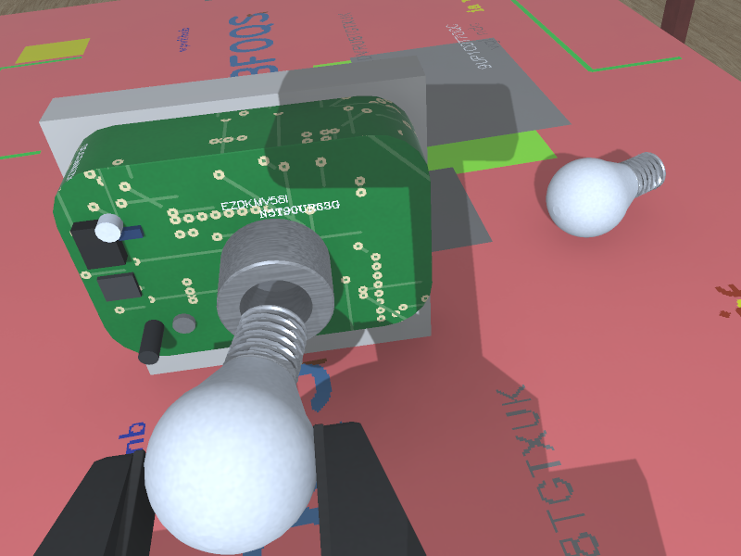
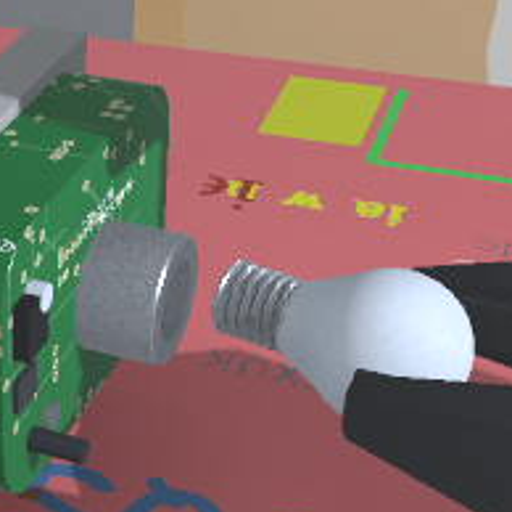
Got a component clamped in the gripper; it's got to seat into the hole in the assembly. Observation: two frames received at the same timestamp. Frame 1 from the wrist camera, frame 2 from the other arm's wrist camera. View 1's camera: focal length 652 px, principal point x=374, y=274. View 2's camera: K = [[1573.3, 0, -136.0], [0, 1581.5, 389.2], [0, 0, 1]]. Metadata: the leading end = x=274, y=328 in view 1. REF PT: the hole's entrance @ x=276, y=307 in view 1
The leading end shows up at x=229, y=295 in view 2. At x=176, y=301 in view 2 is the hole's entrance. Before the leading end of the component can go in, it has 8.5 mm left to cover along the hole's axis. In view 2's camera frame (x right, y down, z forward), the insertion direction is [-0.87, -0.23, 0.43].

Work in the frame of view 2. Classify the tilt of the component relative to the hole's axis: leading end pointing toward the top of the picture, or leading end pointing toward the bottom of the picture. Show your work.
Leading end at x=229, y=295
30 mm back along its center line: x=413, y=356
If it were straight, that would be at x=427, y=337
The difference has a component of 21.5 px toward the bottom of the picture
At about 6.93 px/mm, that's 21.5 / 6.93 = 3.1 mm
Its rear end leans asin(3.1 / 30) = 6° that way, so its leading end points toward the top of the picture
=> Up
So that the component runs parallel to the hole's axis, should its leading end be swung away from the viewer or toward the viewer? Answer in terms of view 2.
Toward
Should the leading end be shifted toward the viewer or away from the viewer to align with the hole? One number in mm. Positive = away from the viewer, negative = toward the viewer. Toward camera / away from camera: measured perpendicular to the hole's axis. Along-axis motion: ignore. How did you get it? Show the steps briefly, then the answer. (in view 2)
View 2: leading end at x=229, y=295, hole at x=176, y=301
View 1: leading end at x=274, y=328, hole at x=276, y=307
Let g be the gap along the axis, d the offset away from view 2's camera, and s the offset downward in view 2
s ≈ -2.6 mm
In view 2 it looks 7.8 mm out along the axis: 0.96 g + 0.26 d = 7.8
In view 1 it looks -0.4 mm across the axis (right is positive): 0.91 d - 0.41 s = -0.4
Solving: g = 8.6 mm, d = -1.6 mm
=> 1.6
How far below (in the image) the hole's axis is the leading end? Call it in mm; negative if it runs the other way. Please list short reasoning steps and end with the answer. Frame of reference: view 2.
Leading end at x=229, y=295, hole at x=176, y=301
Gap along the axis ≈ 8.5 mm
Pushed straight in, it lands at x=177, y=284
Its miss has a component of 16.3 px toward the top of the picture
Scale that way ≈ 6.39 px/mm
Offset = 16.3 / 6.39 = 2.6 mm
=> -2.6
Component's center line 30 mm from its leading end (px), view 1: x=226, y=486
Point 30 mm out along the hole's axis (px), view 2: x=367, y=342
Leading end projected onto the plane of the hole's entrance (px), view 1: x=273, y=295
